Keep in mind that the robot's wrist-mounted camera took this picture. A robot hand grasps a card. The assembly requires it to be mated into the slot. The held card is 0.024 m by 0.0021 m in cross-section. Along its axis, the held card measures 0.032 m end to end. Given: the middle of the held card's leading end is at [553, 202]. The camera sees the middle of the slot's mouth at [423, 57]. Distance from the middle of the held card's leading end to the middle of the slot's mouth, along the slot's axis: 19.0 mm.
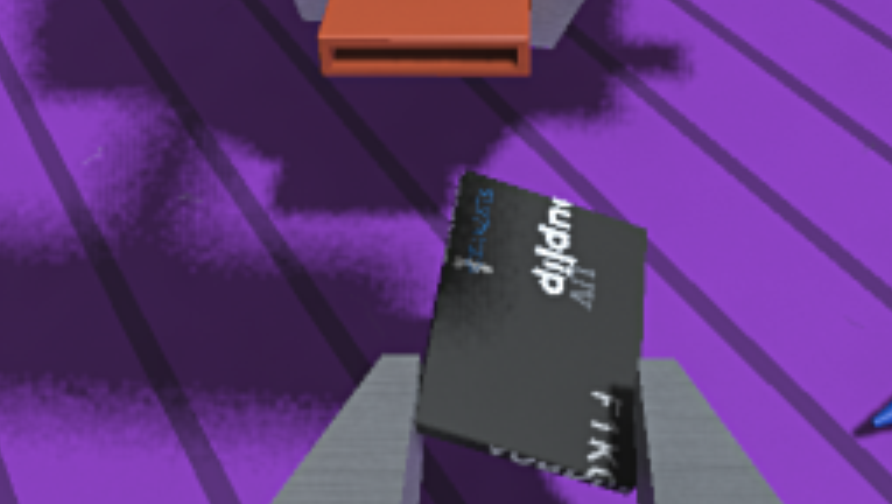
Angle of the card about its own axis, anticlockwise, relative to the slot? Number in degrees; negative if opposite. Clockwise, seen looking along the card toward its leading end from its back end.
-21
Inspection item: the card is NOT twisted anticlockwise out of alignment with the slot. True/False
True
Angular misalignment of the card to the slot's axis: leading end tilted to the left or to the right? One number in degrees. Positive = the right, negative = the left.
5
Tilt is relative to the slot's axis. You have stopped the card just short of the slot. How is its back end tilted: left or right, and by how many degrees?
Left, 5°
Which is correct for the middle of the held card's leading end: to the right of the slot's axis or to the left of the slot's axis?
Right
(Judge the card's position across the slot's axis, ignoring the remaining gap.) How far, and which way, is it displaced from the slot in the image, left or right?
17.6 mm right
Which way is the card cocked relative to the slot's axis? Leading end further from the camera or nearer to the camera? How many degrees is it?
13° nearer
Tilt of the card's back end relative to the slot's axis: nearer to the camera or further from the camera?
Further
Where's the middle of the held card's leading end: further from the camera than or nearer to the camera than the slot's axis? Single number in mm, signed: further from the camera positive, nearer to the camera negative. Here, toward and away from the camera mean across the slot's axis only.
7.4
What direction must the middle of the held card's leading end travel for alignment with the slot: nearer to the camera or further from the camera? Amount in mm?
7.4 mm nearer
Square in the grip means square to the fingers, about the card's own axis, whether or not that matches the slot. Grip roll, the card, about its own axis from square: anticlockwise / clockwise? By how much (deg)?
20° clockwise
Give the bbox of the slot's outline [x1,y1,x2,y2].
[329, 46, 518, 68]
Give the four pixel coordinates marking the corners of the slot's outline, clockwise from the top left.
[329, 46], [518, 47], [518, 68], [330, 67]
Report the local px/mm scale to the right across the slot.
7.5
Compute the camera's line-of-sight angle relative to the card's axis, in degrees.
53
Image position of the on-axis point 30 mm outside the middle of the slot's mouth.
[401, 208]
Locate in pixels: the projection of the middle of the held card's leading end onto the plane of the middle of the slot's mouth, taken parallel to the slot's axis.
[551, 110]
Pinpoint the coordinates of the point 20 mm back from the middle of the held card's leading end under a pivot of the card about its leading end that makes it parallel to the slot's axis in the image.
[556, 327]
